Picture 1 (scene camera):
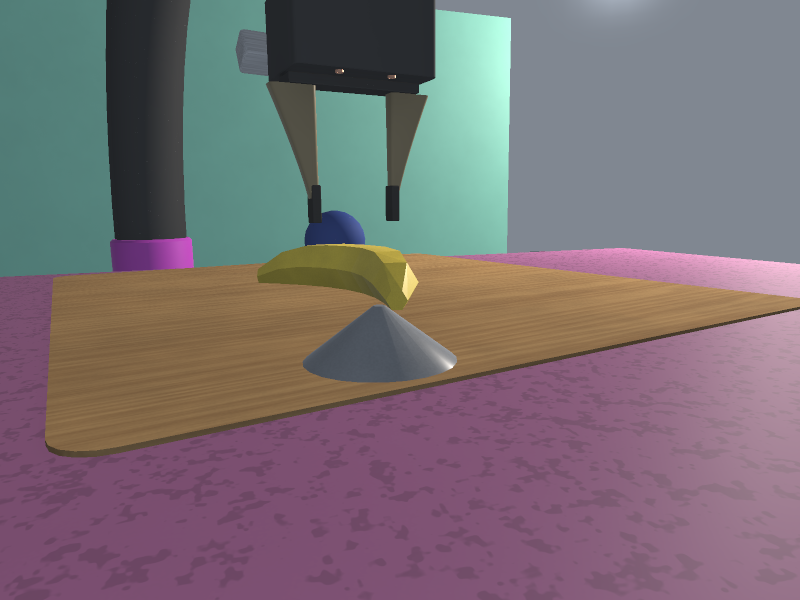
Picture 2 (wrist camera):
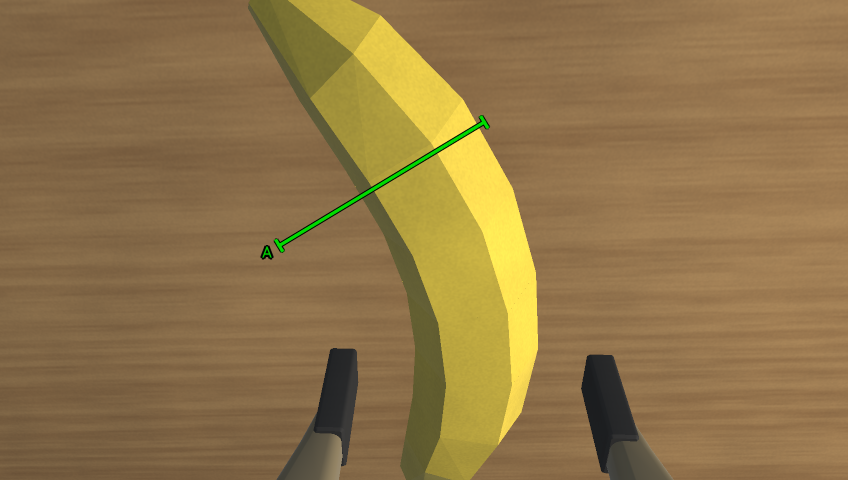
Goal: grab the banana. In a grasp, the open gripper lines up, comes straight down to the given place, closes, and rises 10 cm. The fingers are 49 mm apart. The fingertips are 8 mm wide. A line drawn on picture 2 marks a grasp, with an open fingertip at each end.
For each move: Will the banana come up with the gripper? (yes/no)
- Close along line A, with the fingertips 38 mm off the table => no
